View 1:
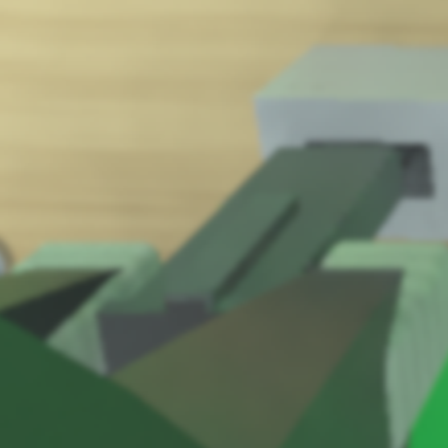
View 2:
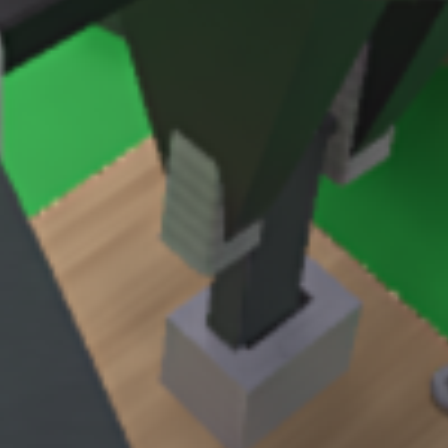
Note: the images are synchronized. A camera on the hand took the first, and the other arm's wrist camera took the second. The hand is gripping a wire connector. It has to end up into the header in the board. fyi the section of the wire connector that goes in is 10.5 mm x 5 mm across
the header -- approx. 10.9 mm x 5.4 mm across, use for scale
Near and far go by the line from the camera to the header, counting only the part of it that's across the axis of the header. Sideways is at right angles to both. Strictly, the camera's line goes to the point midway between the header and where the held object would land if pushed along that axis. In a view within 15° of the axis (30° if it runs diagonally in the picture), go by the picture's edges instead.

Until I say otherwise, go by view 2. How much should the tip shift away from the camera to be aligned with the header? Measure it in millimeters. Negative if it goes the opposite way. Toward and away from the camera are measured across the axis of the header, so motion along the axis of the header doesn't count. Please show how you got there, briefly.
View 2: tip at [251, 316], header at [265, 309]
View 1: tip at [341, 171], header at [370, 170]
Let g be the gap along the axis, d the offset away from view 2's camera, and s the offset to the right in view 2
s ≈ -1.4 mm
In view 2 it looks -1.1 mm out along the axis: 0.59 g + 0.8 d = -1.1
In view 1 it looks 1.5 mm out along the axis: 0.54 g - 0.83 d + 0.16 s = 1.5
Solving: g = 0.5 mm, d = -1.7 mm
Final answer: 1.7
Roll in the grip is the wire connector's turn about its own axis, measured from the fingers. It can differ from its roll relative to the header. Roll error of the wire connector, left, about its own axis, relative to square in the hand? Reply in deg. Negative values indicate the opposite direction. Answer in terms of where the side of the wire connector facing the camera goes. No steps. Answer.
-1
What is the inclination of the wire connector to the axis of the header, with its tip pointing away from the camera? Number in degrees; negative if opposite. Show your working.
If it were straight, the wire connector would be seen about 36° from end-on
It's seen about 41° from end-on
Its rear end leans 41 - 36 = 5° farther from the camera, so its tip points closer to the camera
Final answer: -5
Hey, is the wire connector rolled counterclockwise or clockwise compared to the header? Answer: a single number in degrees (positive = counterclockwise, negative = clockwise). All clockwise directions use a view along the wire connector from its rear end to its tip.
1
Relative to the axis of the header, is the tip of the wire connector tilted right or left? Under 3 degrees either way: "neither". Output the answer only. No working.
neither
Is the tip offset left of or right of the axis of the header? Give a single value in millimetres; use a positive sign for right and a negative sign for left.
-1.4
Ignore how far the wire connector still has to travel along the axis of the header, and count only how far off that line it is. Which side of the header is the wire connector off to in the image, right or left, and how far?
Left, 1.4 mm
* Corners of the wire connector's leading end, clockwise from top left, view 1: [275, 145], [400, 143], [406, 197], [283, 199]
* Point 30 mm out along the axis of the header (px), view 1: [202, 365]
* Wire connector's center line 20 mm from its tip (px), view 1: [252, 279]
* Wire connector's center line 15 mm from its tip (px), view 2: [266, 226]
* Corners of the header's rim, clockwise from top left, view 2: [214, 319], [281, 269], [315, 299], [248, 351]
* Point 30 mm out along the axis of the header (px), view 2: [292, 139]
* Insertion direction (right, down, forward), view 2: [-0.05, 0.77, 0.63]
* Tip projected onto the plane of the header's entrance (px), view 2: [250, 319]
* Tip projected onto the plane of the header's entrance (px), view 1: [343, 168]
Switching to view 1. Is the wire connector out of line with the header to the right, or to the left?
left
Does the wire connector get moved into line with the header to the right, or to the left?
right
